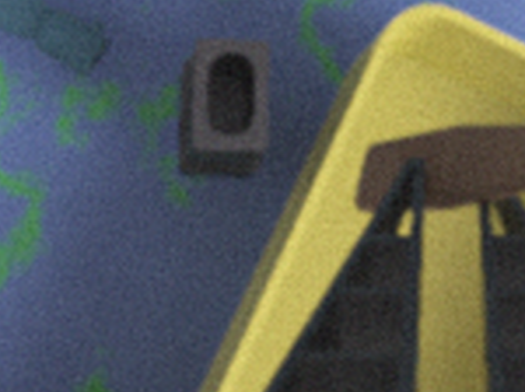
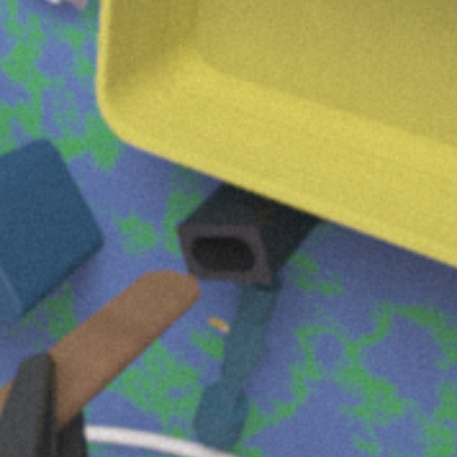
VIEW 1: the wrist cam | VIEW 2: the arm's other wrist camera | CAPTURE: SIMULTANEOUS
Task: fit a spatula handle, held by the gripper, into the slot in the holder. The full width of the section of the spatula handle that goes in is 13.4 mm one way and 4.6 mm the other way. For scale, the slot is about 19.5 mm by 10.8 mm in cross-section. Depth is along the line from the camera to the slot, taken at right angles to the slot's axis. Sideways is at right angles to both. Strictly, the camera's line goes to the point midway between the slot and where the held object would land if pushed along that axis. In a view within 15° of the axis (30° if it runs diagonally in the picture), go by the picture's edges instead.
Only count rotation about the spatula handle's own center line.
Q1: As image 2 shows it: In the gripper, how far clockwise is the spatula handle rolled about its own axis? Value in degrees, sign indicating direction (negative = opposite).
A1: +14
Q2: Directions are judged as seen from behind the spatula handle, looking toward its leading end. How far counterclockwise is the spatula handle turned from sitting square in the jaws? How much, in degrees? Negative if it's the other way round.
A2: -14
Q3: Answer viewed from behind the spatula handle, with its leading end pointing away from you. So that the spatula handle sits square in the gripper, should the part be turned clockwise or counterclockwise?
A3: counterclockwise
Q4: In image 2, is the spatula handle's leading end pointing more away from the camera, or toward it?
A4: away
